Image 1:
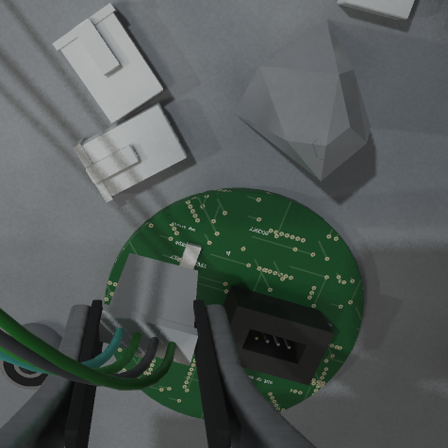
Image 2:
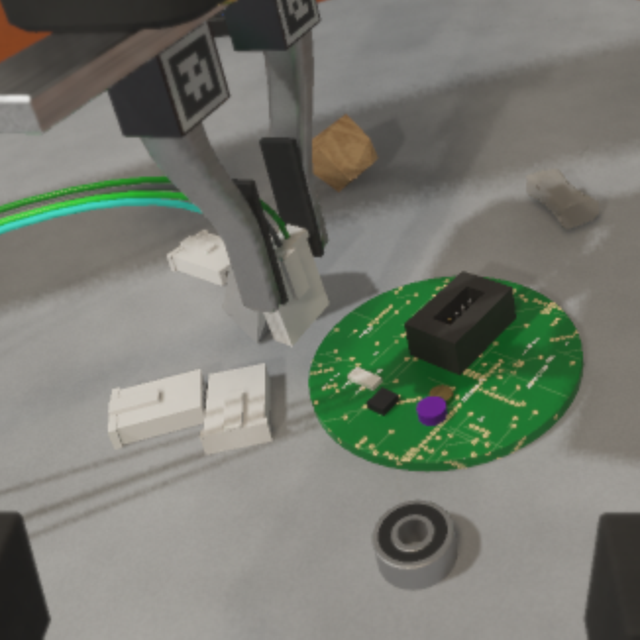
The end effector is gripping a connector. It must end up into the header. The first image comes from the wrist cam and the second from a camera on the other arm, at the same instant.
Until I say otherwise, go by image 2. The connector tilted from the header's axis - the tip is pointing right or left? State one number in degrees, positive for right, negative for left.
+4.1

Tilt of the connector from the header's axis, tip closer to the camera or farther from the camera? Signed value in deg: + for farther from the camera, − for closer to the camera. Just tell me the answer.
+6.3

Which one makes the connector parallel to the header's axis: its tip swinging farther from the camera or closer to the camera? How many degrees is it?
Closer, 6.3°

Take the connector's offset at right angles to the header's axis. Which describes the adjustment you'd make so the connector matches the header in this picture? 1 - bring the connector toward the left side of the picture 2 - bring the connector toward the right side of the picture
2

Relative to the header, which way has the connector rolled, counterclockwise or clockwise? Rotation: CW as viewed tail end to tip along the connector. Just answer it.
Counterclockwise

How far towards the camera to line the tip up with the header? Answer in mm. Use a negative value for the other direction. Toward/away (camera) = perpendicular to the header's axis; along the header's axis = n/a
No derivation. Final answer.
-11.7

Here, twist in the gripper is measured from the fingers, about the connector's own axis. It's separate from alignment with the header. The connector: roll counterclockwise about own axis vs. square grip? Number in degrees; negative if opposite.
-12.2
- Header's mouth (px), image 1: (274, 346)
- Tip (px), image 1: (161, 272)
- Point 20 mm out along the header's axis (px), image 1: (297, 404)
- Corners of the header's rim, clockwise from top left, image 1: (250, 328), (306, 344), (298, 364), (241, 348)
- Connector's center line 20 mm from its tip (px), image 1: (148, 326)
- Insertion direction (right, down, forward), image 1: [0.00, -0.25, 0.97]
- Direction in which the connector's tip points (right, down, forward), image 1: [0.13, -0.24, 0.96]
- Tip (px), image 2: (302, 322)
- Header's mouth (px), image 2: (459, 305)
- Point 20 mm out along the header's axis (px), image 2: (449, 241)
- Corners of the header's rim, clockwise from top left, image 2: (432, 318), (467, 286), (485, 292), (450, 325)
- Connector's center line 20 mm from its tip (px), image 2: (279, 261)
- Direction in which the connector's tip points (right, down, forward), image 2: [0.19, 0.80, 0.57]
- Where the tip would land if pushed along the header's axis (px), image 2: (313, 365)
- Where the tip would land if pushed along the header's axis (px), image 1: (159, 245)
